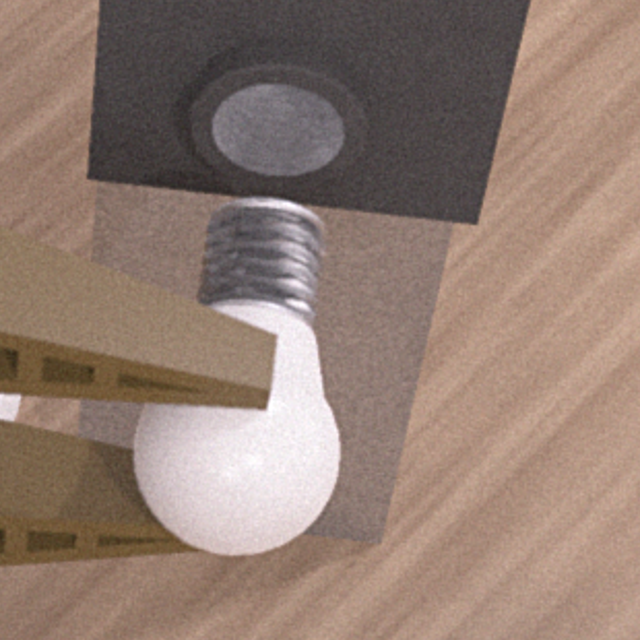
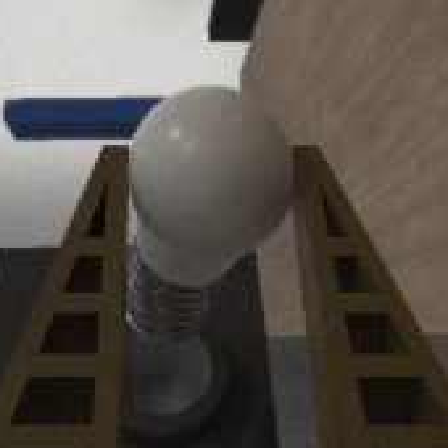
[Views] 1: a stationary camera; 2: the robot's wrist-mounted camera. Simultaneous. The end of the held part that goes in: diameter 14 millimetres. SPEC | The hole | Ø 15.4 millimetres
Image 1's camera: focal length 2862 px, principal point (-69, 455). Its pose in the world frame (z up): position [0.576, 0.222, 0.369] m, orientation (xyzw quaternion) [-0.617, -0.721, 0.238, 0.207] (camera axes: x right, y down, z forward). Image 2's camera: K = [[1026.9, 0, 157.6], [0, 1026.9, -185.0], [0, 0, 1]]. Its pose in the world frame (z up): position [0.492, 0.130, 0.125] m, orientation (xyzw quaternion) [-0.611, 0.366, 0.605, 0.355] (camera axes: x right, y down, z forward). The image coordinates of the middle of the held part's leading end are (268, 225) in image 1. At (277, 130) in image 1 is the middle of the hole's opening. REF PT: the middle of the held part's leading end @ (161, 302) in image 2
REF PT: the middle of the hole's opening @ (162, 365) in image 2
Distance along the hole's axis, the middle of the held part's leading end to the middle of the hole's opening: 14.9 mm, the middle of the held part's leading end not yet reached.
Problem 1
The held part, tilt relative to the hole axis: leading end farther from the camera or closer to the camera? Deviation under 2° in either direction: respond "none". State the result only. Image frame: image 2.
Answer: none
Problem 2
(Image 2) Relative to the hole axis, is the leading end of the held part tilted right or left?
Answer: Left
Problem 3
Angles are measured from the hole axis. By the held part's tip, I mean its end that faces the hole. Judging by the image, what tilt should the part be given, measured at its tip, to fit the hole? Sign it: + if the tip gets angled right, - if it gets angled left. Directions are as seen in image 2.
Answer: 13°
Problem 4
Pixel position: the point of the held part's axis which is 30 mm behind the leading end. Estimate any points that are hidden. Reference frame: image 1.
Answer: (234, 463)
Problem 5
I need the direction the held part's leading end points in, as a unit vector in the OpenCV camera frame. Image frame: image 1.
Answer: [0.17, -0.90, 0.39]
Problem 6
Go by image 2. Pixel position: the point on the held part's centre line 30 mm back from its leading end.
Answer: (213, 164)
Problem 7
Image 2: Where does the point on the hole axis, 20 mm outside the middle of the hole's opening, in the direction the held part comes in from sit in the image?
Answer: (162, 280)
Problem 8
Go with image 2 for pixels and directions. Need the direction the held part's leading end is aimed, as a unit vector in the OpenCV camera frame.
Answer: [-0.23, 0.85, 0.48]
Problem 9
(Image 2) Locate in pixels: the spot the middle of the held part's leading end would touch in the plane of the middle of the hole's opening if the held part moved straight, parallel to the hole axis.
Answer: (161, 365)
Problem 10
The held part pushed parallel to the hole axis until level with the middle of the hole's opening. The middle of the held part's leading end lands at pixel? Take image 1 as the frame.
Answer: (278, 130)
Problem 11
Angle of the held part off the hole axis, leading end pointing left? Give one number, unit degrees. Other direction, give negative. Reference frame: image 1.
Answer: -1
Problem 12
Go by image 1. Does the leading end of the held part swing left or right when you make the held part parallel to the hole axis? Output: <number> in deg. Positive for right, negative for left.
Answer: -1
